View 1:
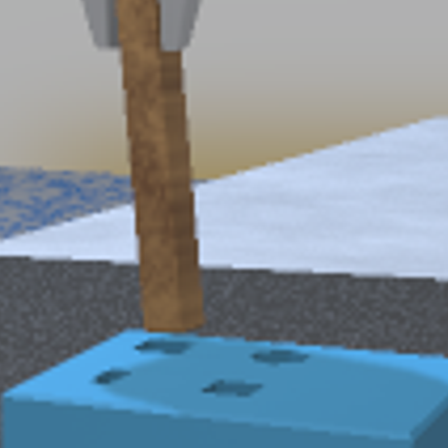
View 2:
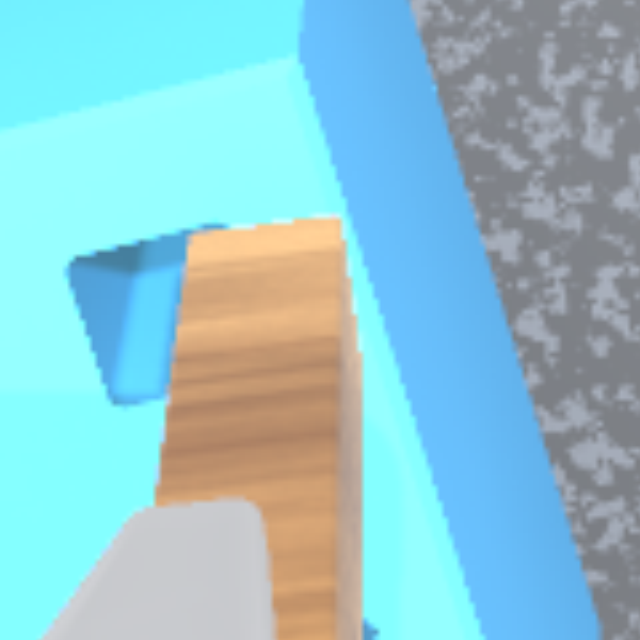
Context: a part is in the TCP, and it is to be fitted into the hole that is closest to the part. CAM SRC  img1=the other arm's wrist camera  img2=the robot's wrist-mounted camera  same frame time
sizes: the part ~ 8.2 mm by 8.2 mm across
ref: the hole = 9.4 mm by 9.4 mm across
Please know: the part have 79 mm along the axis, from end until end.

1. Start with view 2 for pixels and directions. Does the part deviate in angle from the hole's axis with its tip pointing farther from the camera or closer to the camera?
Farther
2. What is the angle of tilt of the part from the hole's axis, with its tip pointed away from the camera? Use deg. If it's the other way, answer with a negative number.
7
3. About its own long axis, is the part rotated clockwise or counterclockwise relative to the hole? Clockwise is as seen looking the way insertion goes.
Clockwise
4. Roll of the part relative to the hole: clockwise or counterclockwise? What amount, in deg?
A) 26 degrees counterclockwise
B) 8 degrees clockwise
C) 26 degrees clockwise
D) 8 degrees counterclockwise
B
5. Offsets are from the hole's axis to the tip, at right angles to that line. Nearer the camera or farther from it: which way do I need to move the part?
Farther from it.
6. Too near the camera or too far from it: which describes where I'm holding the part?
Too near the camera.
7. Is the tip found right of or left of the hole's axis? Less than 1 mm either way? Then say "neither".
Right
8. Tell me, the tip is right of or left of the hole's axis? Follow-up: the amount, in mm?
5 mm right
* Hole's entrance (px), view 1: (164, 346)
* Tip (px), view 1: (174, 329)
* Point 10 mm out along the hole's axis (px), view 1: (163, 291)
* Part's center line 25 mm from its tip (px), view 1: (162, 191)
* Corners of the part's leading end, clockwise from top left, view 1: (143, 333), (167, 326), (205, 326), (182, 332)
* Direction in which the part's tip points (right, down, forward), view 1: [0.09, 1.00, 0.01]
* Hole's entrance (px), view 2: (169, 315)
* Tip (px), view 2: (275, 294)
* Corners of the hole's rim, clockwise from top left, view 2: (60, 260), (227, 218), (277, 370), (112, 411)
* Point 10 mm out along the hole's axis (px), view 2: (154, 403)
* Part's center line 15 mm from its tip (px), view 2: (269, 396)
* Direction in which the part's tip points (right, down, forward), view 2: [-0.02, -0.20, 0.98]
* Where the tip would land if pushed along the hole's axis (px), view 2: (277, 280)
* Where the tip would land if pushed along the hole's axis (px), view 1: (175, 339)
